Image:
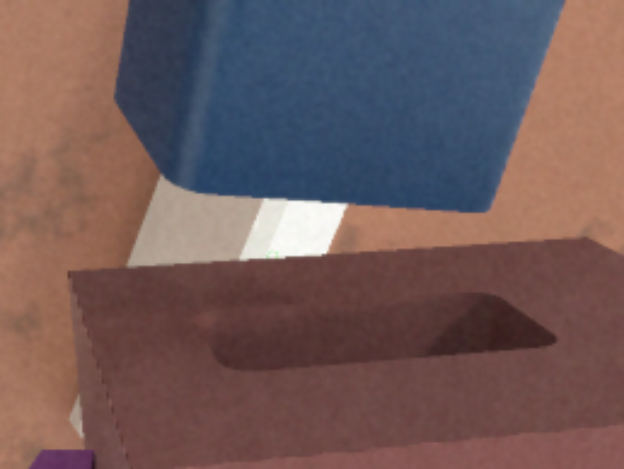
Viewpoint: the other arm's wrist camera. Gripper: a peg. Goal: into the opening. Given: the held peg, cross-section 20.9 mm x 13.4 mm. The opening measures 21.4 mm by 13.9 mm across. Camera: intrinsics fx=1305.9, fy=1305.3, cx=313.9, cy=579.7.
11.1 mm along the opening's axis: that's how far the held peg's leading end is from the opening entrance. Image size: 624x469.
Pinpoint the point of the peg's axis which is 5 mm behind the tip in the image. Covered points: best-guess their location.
[326, 68]
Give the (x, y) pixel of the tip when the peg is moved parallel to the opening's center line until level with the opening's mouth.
[307, 332]
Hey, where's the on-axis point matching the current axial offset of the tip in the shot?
[372, 148]
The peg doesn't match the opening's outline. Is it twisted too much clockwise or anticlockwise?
anticlockwise
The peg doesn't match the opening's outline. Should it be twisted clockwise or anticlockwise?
clockwise
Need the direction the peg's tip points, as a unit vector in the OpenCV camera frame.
[-0.25, 0.75, 0.62]
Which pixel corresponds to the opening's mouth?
[370, 327]
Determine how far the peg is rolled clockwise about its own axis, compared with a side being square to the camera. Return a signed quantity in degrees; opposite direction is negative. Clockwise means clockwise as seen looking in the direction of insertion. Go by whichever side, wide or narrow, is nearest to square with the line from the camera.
-27
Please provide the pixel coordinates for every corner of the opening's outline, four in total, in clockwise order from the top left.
[188, 311], [489, 289], [570, 345], [225, 374]
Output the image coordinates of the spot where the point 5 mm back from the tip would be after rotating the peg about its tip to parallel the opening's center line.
[303, 61]
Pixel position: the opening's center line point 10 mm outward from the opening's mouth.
[372, 166]
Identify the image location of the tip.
[304, 151]
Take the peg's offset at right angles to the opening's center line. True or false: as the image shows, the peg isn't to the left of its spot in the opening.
False
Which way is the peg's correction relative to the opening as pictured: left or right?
Right
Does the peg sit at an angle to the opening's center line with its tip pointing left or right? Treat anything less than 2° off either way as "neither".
Left
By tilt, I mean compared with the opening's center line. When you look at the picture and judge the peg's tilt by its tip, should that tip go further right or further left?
The tip should go further right.
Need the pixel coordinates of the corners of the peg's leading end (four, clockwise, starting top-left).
[105, 87], [409, 119], [502, 215], [172, 192]
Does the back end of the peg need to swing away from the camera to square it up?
Yes
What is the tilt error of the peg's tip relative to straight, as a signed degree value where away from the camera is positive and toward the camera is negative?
+12°
